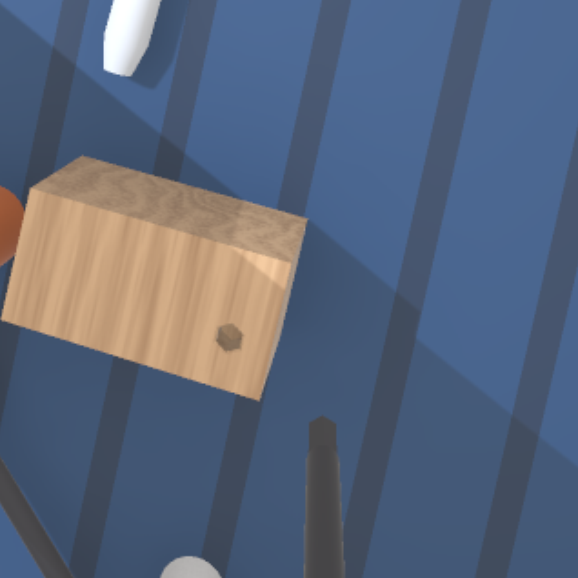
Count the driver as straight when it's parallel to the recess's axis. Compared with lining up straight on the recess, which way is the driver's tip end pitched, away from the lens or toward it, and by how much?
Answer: Away from the lens, 3°
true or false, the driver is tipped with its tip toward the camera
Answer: false
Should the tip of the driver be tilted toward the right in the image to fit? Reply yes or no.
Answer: yes
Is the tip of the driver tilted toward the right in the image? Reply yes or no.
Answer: no
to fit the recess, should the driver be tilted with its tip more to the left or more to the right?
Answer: right
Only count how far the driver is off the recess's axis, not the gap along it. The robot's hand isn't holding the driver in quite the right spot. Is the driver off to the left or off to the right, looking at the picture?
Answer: It's off to the right.
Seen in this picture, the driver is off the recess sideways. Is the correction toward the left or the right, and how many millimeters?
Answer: Toward the left, 20 mm
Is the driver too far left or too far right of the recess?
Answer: right
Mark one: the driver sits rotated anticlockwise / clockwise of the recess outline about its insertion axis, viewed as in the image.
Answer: anticlockwise
